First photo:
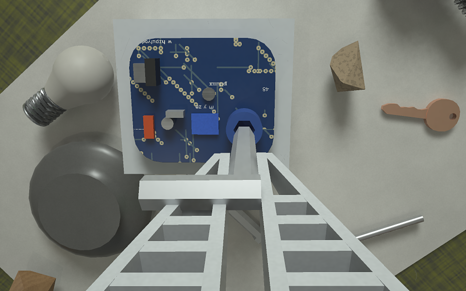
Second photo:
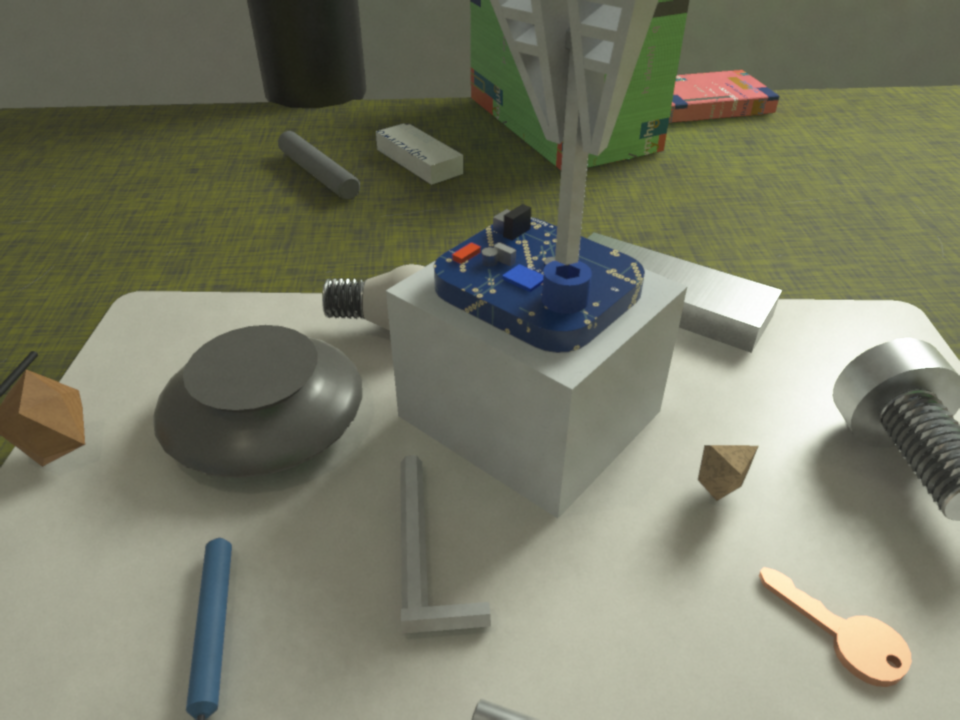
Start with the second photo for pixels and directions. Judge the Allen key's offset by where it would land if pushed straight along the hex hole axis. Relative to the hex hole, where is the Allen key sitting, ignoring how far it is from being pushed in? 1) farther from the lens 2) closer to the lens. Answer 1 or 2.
2
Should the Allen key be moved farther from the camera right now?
Yes
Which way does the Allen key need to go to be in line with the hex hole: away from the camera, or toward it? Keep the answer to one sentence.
It needs to go away from the camera.
